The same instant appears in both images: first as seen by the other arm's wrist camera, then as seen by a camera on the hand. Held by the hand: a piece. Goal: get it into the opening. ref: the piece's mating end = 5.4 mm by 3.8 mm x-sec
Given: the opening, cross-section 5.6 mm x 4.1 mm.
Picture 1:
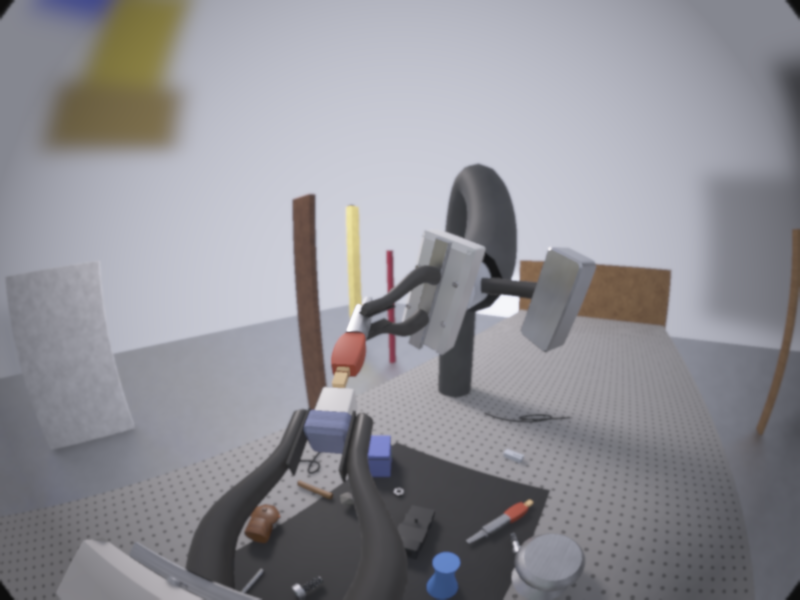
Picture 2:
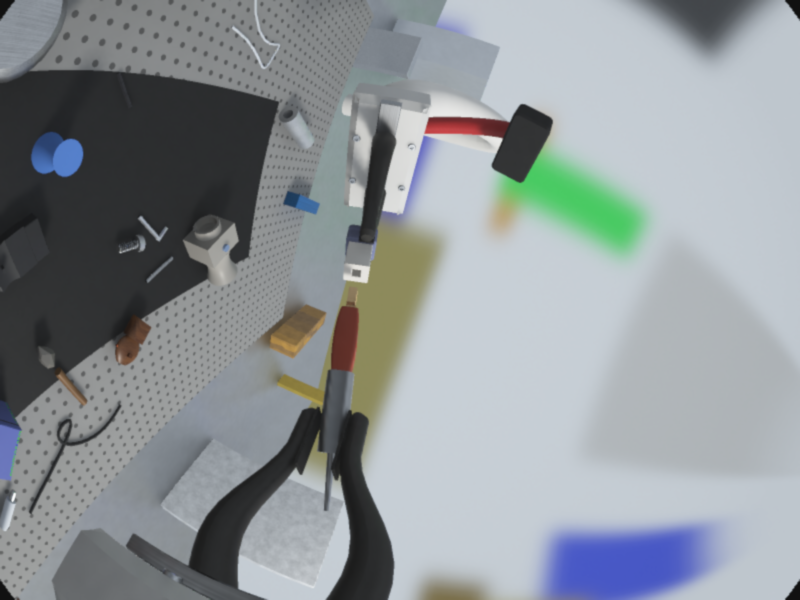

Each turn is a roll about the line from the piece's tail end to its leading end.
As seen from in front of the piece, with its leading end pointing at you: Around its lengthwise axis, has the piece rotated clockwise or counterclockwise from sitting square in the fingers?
counterclockwise
